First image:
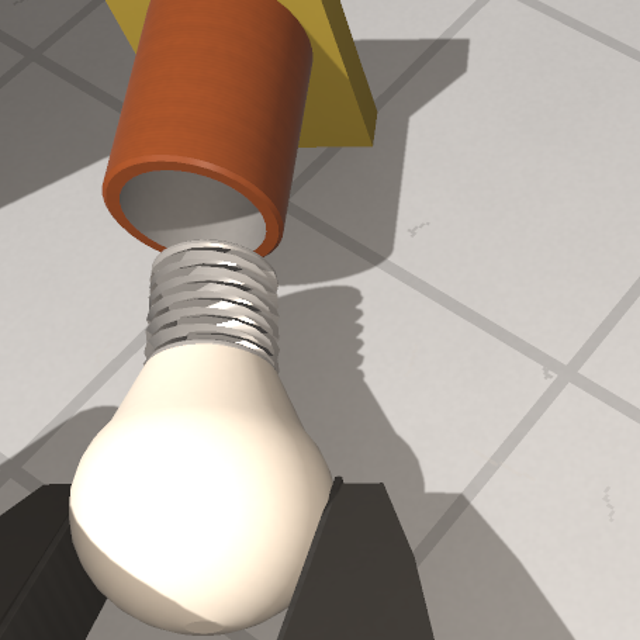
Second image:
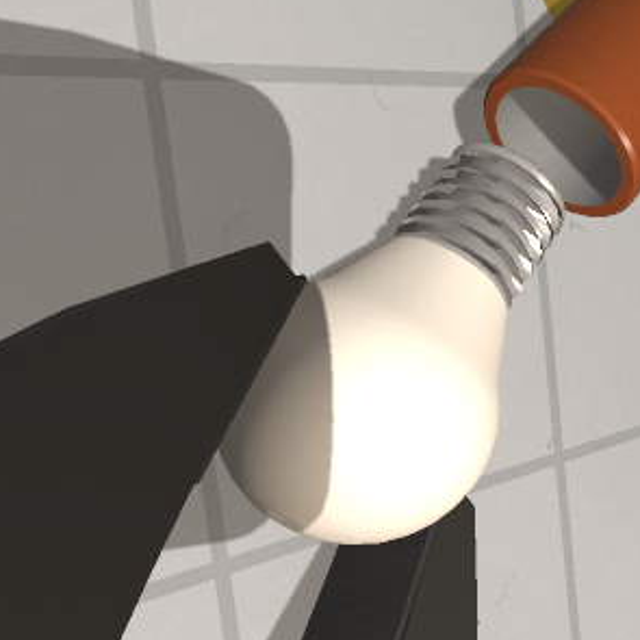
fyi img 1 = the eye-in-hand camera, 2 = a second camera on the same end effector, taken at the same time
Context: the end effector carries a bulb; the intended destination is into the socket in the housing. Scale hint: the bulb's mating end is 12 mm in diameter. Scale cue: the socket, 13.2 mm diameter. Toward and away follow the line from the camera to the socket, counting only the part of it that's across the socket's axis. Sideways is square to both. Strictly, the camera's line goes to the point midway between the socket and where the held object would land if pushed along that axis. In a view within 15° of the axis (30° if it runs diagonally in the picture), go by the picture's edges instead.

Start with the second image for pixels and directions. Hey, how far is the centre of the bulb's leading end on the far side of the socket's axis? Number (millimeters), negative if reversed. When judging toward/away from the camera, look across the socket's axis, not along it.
4.1
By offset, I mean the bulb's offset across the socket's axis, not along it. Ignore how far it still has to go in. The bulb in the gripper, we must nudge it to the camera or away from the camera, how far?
To the camera, 4.1 mm.
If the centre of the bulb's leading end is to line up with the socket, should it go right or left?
Right
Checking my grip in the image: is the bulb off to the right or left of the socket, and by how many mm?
Left, 1.0 mm
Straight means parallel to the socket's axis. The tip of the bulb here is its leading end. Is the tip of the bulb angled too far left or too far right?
Too far left
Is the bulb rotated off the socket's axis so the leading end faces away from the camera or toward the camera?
Toward
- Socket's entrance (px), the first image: (194,216)
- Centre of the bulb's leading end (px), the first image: (215,274)
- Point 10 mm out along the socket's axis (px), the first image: (175,304)
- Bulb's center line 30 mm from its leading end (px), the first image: (206,556)
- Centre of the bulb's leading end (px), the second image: (510,185)
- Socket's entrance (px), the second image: (558,148)
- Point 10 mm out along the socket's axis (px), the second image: (497,216)
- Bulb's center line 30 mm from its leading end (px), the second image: (331,452)
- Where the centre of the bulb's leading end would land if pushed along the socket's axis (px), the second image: (532,161)
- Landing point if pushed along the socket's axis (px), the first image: (222,243)
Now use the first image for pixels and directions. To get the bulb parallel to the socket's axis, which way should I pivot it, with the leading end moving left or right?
Right
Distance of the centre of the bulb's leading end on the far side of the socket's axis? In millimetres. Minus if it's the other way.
3.1
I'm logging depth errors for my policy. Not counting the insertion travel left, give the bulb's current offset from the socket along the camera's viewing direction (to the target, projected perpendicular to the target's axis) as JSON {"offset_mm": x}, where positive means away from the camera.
{"offset_mm": 3.1}
